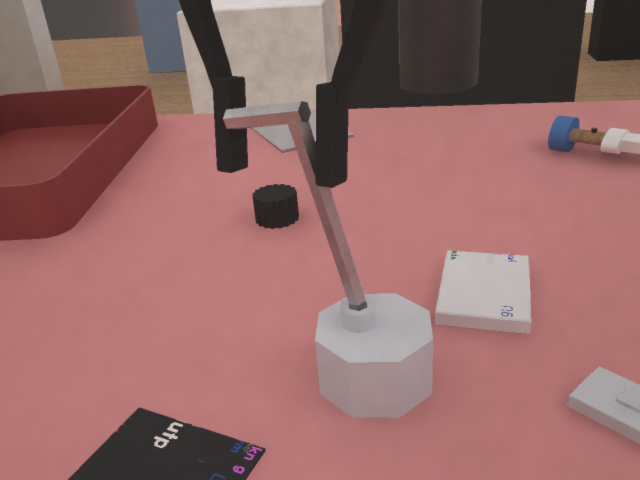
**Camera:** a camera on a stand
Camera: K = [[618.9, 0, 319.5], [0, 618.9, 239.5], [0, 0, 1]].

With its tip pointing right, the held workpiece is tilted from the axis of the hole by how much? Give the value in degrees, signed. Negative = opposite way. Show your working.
Tip at (357, 300)
50 mm back along its center line: (316, 178)
If it were straight, that would be at (350, 169)
The difference has a component of 34.2 px left
At about 3.15 px/mm, that's 34.2 / 3.15 = 10.9 mm
Its back end leans asin(10.9 / 50) = 13° that way, so its tip points right
Answer: 13
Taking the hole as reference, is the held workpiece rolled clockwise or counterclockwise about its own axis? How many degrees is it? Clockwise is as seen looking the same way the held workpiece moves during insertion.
Clockwise, 2 degrees
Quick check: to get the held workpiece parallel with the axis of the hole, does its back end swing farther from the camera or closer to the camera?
Farther
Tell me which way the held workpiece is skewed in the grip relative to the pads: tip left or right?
Right
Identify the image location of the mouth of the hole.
(357, 305)
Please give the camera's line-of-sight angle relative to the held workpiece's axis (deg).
54 degrees
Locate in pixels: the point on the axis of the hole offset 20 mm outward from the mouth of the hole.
(355, 256)
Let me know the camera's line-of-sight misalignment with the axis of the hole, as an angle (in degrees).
56 degrees
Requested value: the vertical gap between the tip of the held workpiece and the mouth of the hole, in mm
2.0 mm
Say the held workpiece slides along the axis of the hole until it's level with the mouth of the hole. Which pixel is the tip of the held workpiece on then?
(357, 305)
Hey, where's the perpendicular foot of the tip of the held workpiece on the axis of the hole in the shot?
(357, 300)
